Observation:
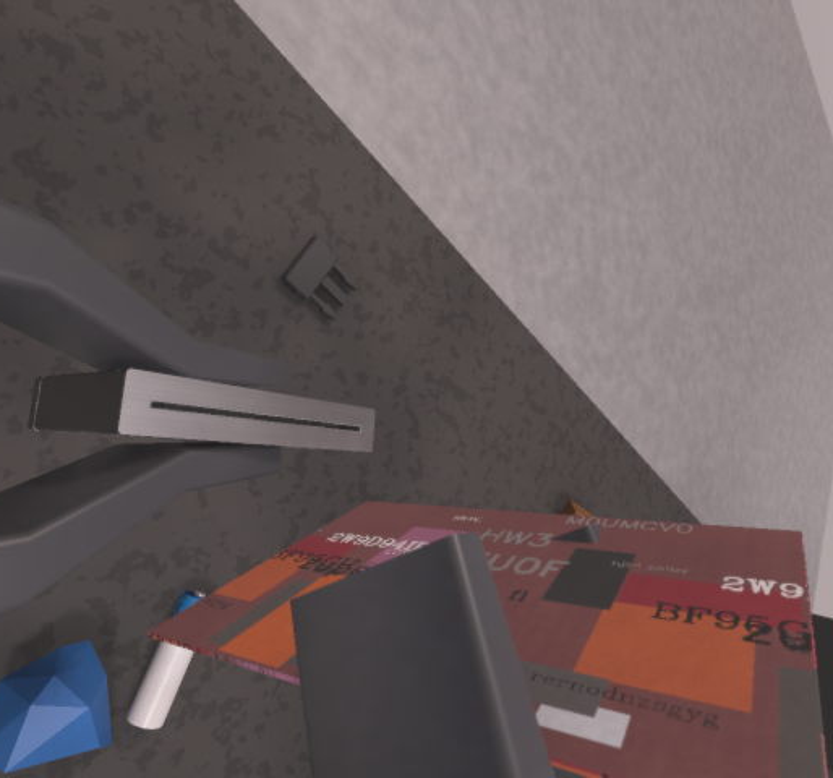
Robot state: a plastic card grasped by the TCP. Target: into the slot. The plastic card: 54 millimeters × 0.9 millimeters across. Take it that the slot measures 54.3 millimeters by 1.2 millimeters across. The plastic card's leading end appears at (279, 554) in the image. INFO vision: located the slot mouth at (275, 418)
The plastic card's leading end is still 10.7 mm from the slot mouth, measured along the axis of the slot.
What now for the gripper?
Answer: Tilt the plastic card's rear end 2.4 deg down in the image and 2.6 deg closer to the camera, pivoting on its tip. Roll it 19.7 deg clockwise, as seen from its rear end. Move the plastic card 26.9 mm up in the image and 1.8 mm farther from the camera. Then push it straight in.
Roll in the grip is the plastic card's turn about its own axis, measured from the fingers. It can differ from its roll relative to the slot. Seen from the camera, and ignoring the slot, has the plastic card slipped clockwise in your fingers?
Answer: No
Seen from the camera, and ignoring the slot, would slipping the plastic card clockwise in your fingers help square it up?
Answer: Yes
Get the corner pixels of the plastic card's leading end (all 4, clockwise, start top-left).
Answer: (155, 626), (362, 503), (362, 506), (156, 631)
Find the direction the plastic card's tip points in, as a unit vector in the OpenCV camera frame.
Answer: [-0.85, 0.06, 0.52]
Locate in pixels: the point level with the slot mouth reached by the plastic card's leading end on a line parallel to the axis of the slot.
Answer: (245, 546)
